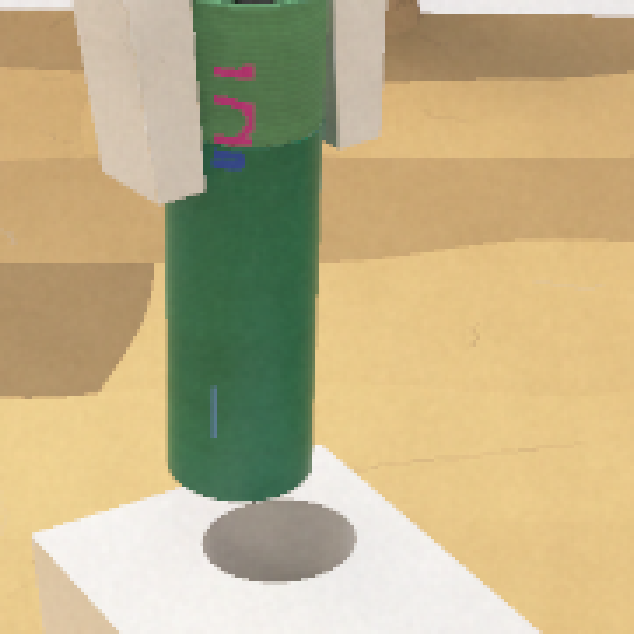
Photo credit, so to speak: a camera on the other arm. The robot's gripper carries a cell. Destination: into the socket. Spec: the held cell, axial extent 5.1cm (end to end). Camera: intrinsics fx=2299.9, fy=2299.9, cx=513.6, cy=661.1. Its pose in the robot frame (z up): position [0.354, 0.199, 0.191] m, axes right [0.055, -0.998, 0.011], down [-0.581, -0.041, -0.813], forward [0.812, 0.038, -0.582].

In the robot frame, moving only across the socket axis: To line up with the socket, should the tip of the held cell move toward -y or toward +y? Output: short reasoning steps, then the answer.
Move to the right ≈ 3.5 mm, along [0.18, -0.98, 0.00]
Move further from the camera ≈ -5.0 mm, along [0.98, 0.18, 0.00]
y: 3.5 × -0.98 + -5.0 × 0.18 = -4.3 mm
Answer: -y

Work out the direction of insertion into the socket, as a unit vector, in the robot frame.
[0.00, 0.00, -1.00]

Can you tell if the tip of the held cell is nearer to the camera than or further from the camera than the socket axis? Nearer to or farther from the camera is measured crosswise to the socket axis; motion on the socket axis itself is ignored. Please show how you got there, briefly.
Tip at [239, 466], socket at [279, 540]
Gap along the axis ≈ 5.7 mm
Pushed straight in, it lands at [243, 515]
Its miss has a component of 26.9 px further from the camera
Scale that way ≈ 5.34 px/mm
Offset = 26.9 / 5.34 = 5.0 mm
Answer: Further

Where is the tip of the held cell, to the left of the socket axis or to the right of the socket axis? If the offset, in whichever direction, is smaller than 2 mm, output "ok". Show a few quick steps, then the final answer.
Tip at [239, 466], socket at [279, 540]
Gap along the axis ≈ 5.7 mm
Pushed straight in, it lands at [243, 515]
Its miss has a component of 34.9 px to the left
Scale that way ≈ 10.07 px/mm
Offset = 34.9 / 10.07 = 3.5 mm
Answer: Left

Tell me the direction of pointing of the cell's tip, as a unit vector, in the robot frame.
[0.01, 0.07, -1.00]

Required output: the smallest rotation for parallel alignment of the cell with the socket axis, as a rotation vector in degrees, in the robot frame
[-4, 1, 0]

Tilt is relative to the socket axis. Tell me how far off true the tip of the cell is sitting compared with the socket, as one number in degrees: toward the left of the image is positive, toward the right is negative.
4°
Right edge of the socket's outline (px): [356, 535]
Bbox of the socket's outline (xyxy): [202, 499, 356, 582]
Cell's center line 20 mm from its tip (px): [241, 285]
